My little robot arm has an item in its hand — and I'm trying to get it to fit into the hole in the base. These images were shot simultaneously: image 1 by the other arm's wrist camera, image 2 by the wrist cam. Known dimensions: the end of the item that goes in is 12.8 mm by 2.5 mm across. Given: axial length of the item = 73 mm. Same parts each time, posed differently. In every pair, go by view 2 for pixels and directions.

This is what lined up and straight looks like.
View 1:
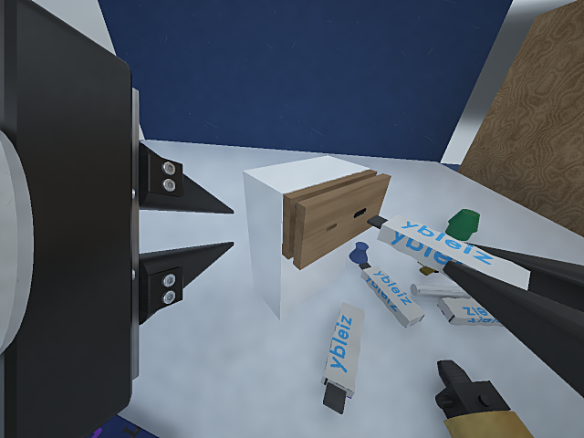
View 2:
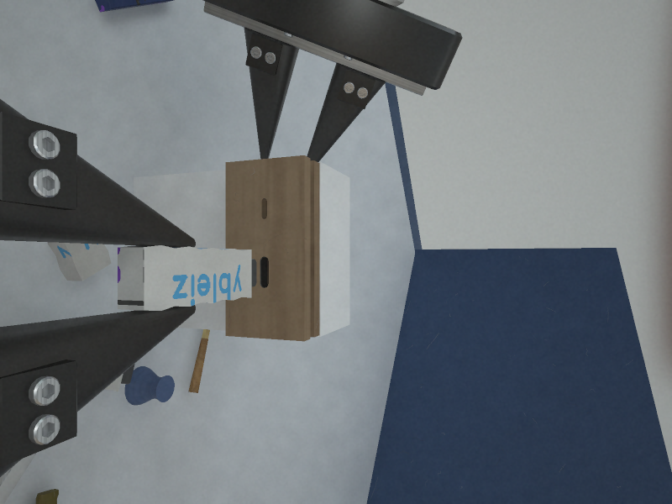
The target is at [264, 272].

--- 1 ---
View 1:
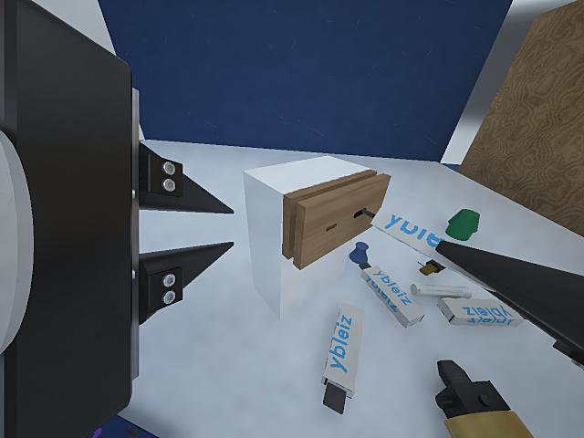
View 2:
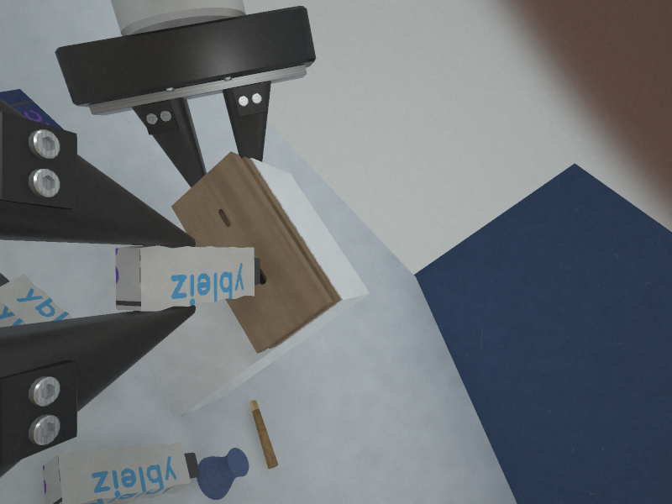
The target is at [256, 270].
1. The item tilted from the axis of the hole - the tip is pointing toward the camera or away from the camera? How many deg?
toward, 2°

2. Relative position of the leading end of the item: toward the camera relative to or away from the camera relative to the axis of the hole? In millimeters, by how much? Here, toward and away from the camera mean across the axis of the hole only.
toward, 2.1 mm

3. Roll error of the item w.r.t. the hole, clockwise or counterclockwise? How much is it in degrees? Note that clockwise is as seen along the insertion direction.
clockwise, 35°

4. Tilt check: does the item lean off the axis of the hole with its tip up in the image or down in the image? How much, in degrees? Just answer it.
up, 1°

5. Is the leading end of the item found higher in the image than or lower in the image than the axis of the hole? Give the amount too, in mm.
lower, 0.1 mm
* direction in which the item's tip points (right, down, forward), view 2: [0.39, -0.02, 0.92]

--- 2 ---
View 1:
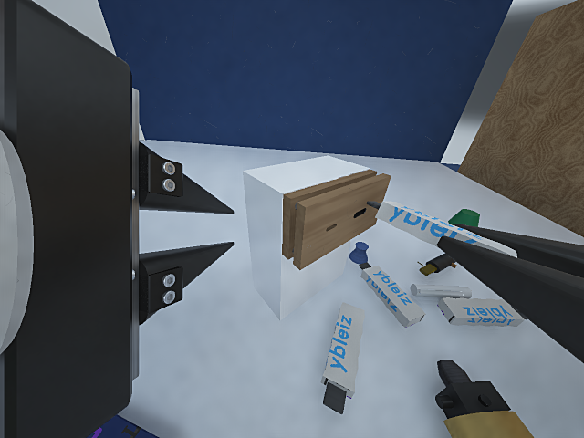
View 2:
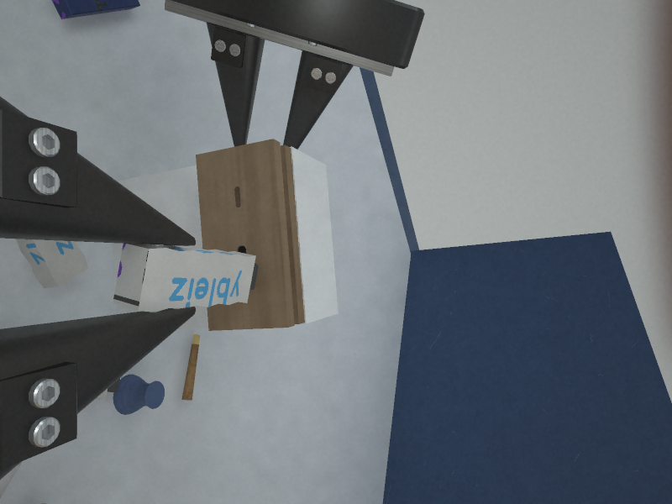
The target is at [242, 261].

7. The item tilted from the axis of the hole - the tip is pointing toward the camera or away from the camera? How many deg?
0°

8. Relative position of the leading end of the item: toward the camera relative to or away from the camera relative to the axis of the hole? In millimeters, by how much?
toward, 7.1 mm

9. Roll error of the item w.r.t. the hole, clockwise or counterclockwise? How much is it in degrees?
clockwise, 16°

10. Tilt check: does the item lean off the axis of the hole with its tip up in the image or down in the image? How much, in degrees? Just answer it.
down, 2°

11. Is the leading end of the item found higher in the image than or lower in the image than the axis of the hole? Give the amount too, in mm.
lower, 7.4 mm
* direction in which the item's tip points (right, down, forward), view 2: [0.35, 0.04, 0.94]

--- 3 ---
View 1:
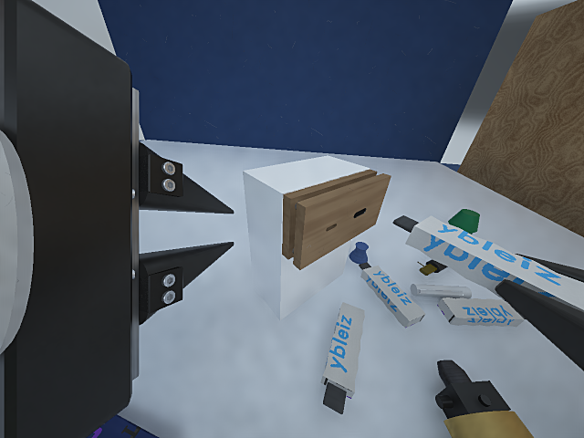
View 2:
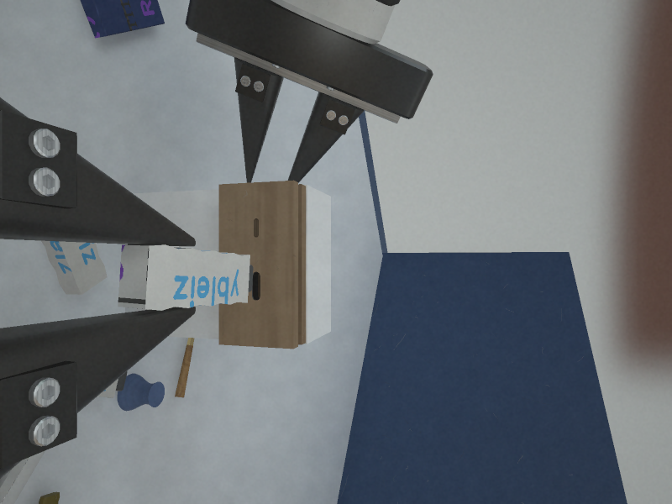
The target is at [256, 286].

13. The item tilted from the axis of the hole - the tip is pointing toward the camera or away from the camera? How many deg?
toward, 2°

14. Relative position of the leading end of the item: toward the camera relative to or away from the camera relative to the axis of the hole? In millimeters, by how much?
toward, 10.6 mm

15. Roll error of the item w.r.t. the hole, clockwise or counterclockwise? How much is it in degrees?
clockwise, 2°

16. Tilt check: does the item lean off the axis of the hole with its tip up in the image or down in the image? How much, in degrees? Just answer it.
down, 3°

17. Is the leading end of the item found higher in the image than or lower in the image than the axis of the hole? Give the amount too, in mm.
higher, 4.1 mm
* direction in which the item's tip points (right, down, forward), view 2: [0.31, 0.04, 0.95]

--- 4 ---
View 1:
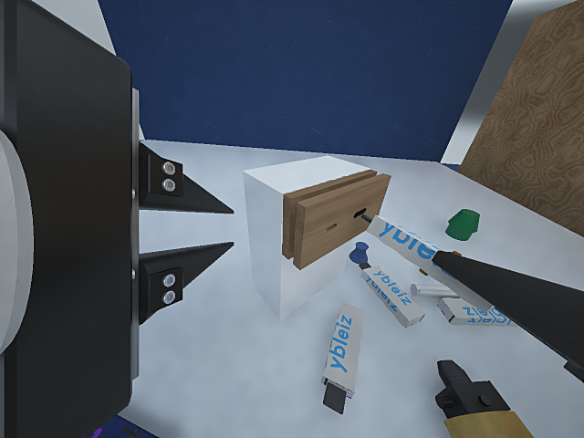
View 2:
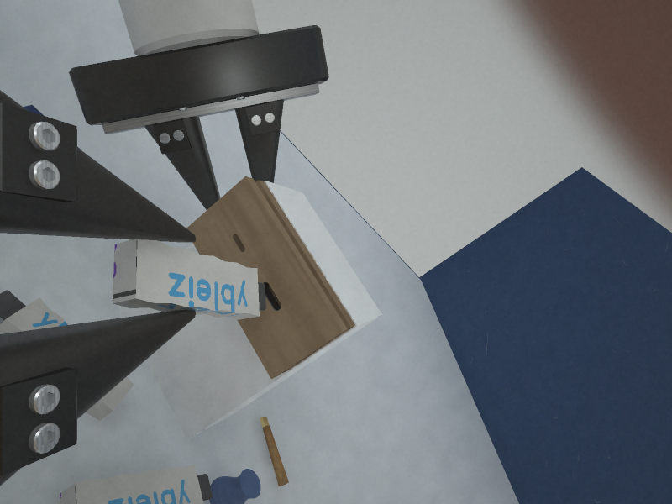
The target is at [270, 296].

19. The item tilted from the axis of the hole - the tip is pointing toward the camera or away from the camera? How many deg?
toward, 5°

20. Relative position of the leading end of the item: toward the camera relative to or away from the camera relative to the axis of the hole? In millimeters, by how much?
away, 0.7 mm

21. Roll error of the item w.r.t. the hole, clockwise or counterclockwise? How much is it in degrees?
clockwise, 24°

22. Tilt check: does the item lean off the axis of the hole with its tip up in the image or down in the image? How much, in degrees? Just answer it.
down, 12°

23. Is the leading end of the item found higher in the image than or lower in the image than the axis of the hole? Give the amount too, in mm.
higher, 0.2 mm
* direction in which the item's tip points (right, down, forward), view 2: [0.45, 0.18, 0.87]

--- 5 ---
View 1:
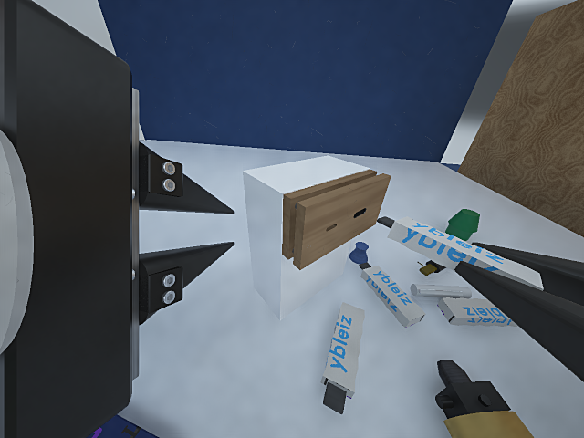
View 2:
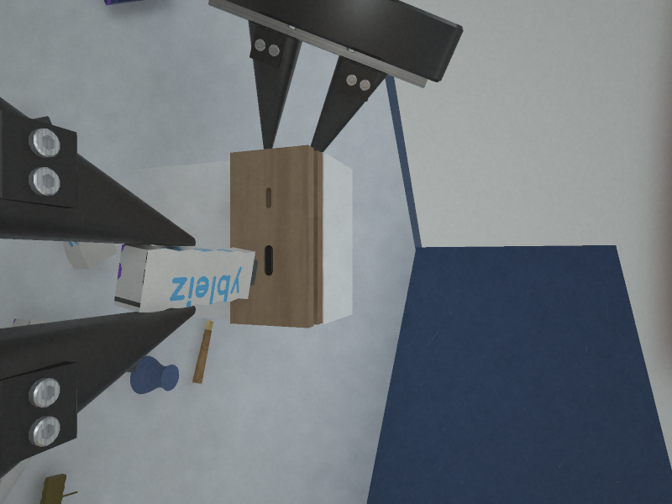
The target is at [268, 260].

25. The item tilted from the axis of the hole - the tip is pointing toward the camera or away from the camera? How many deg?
0°

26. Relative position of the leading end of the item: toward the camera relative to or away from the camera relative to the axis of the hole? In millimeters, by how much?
away, 0.4 mm

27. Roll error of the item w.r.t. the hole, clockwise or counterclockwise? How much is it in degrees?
clockwise, 10°

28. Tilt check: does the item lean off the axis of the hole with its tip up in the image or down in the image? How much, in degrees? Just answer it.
0°

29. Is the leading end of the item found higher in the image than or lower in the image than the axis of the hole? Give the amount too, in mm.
lower, 5.5 mm
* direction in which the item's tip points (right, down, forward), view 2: [0.35, 0.00, 0.94]
